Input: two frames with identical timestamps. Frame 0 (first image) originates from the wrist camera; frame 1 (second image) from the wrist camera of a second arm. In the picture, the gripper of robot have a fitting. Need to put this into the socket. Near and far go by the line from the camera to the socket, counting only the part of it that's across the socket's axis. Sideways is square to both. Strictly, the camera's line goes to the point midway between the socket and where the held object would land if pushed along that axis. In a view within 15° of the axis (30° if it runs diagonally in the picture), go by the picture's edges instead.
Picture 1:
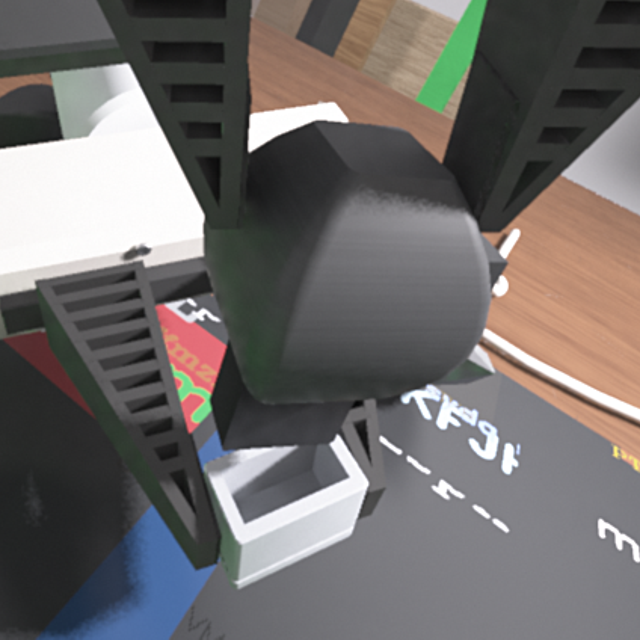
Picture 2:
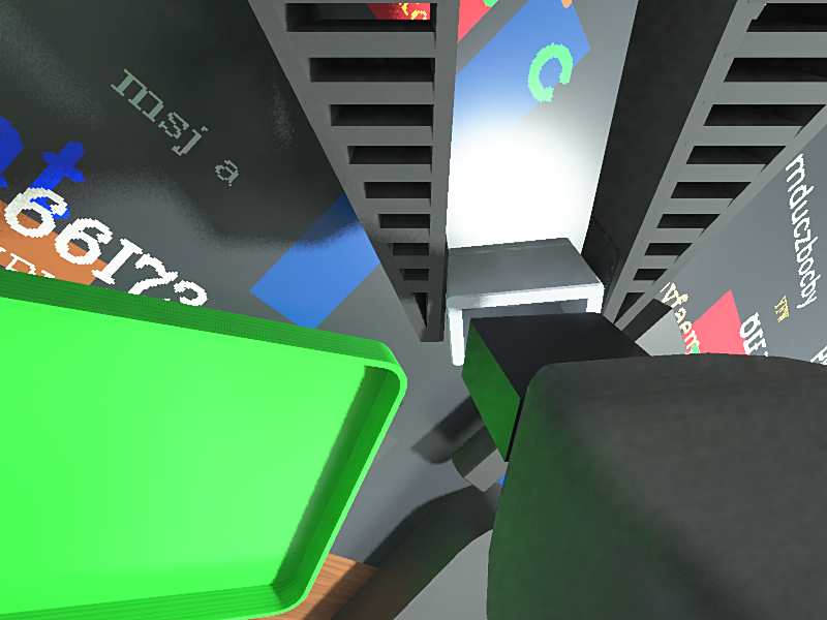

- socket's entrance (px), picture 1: (285, 474)
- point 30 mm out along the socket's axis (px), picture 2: (561, 435)

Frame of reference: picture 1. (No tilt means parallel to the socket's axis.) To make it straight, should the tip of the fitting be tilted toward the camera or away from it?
The tip should be tilted 9° away from the camera.
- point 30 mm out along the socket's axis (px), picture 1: (298, 397)
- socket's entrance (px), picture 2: (523, 328)

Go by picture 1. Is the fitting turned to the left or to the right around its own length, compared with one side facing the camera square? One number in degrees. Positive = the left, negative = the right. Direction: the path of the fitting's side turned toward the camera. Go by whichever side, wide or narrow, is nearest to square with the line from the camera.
-36
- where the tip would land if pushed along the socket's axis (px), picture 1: (265, 453)

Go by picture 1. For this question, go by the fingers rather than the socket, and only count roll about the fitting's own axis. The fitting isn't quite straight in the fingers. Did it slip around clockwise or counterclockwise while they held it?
It slipped around counterclockwise, 13 degrees.
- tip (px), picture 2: (528, 341)
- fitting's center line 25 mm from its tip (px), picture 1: (301, 344)

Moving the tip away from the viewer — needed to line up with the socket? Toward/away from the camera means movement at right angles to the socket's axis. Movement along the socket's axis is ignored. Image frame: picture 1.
no

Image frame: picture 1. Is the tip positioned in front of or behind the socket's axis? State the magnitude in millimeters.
3.8 mm behind
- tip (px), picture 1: (269, 424)
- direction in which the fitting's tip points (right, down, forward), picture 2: [-0.22, -0.49, 0.85]
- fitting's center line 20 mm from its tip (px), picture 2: (586, 414)

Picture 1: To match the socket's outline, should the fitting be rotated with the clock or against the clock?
against

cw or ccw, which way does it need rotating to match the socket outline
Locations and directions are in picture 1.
ccw
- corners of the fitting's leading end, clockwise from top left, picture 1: (210, 405), (310, 400), (329, 444), (223, 451)
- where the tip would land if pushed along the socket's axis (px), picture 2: (515, 306)
